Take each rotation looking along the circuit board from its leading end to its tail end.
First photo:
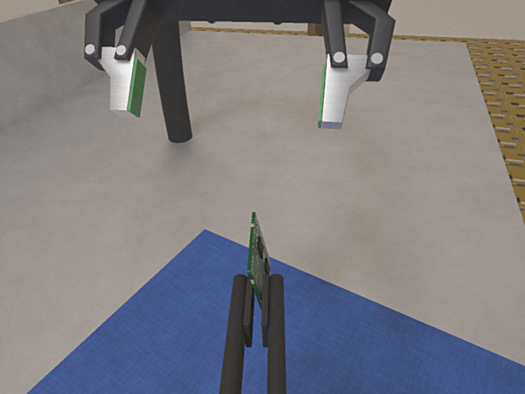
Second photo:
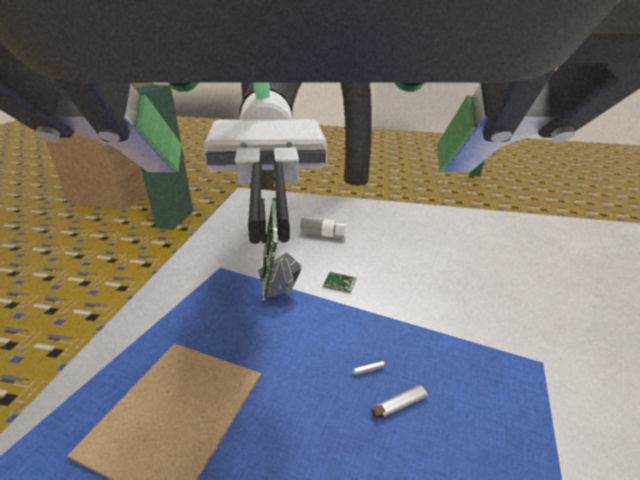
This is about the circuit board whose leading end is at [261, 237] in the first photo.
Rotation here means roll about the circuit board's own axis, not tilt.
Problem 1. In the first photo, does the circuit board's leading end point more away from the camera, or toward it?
away

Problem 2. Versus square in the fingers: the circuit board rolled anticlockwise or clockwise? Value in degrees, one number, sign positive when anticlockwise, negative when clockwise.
-11

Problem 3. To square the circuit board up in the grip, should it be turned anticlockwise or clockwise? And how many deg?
11° anticlockwise
